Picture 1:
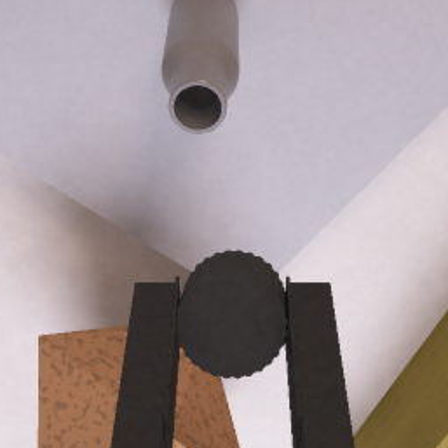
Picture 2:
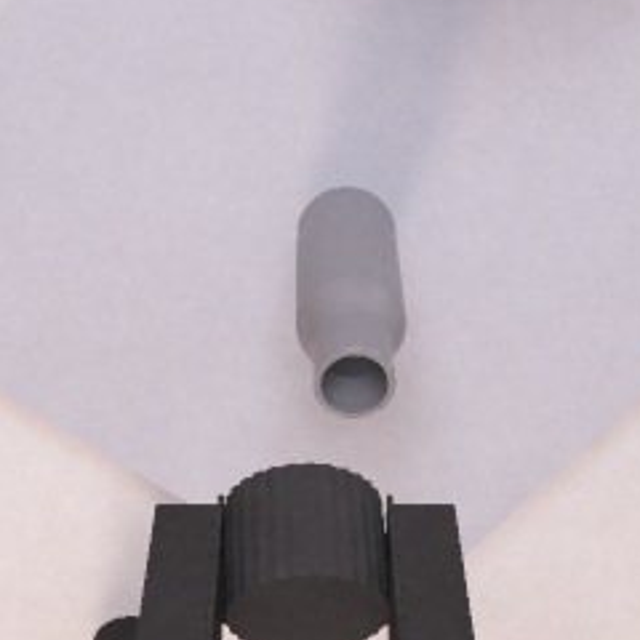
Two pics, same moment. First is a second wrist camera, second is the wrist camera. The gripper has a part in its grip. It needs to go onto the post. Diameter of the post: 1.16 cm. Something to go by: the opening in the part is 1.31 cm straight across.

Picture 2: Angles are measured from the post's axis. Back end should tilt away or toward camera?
toward

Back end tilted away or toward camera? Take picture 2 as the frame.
away

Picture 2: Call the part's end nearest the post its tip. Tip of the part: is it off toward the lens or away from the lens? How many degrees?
Toward the lens, 20°

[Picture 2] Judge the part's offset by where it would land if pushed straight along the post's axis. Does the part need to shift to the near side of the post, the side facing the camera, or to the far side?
far

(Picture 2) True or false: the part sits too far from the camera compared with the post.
False

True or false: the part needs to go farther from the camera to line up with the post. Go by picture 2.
True

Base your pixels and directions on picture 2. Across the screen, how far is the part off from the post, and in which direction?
7 mm to the left
